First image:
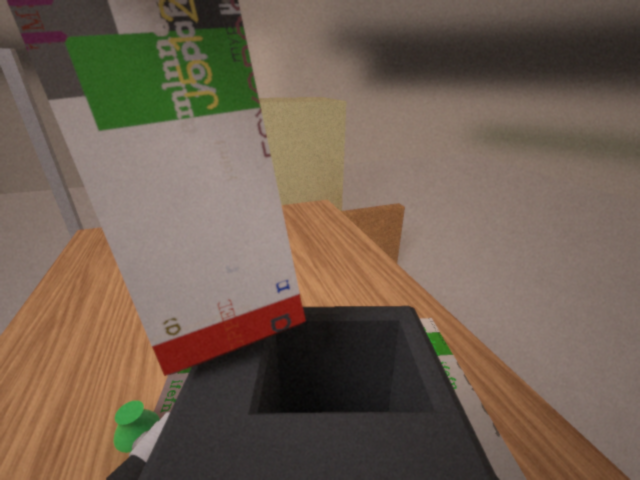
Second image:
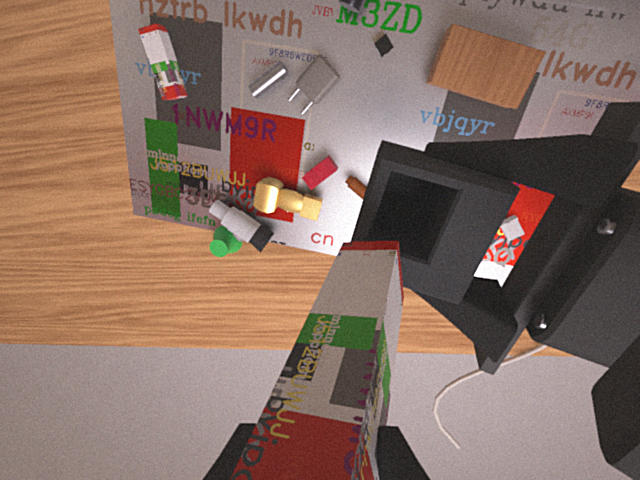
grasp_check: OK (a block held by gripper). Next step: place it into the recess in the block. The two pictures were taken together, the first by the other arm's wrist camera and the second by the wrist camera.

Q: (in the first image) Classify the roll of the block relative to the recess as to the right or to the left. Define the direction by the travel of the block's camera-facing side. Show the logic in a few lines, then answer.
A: Across its tip, its midline runs from [174, 345] to [285, 304]
Matched to the recess, that would run from [179, 331] to [288, 315]
So it's rolled about 23° to the right
Answer: Right
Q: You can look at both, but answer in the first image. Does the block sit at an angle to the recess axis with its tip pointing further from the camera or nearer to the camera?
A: Nearer
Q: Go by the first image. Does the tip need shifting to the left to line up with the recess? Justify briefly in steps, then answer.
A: Tip at [233, 323], recess at [341, 354]
Gap along the axis ≈ 2.2 mm
Pushed straight in, it lands at [234, 333]
Its miss has a component of 105.3 px to the left
Scale that way ≈ 5.87 px/mm
Offset = 105.3 / 5.87 = 17.9 mm
Answer: No
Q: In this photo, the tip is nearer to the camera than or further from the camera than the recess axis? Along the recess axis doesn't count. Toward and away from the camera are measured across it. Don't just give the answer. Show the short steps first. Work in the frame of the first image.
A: The first image: tip at [233, 323], recess at [341, 354]
The second image: tip at [374, 268], recess at [410, 218]
Let g be the gap along the axis, d the offset away from the first image's camera, and s the offset to the right in the first image
s ≈ -17.9 mm
In the first image it looks 4.0 mm out along the axis: 0.73 g + 0.66 d + 0.15 s = 4.0
In the second image it looks -12.6 mm across the axis (right is positive): -0.95 d + 0.3 s = -12.6
Solving: g = 2.3 mm, d = 7.6 mm
Answer: Further
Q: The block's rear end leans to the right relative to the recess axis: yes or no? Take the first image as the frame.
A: No
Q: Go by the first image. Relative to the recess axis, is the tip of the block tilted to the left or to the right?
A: Right
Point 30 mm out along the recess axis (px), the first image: [347, 170]
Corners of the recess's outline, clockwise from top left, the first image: [274, 317], [399, 316], [435, 406], [256, 408]
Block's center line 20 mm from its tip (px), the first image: [200, 215]
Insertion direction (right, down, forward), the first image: [0.00, 0.92, 0.39]
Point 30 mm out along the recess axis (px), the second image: [414, 264]
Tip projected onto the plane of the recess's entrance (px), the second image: [374, 265]
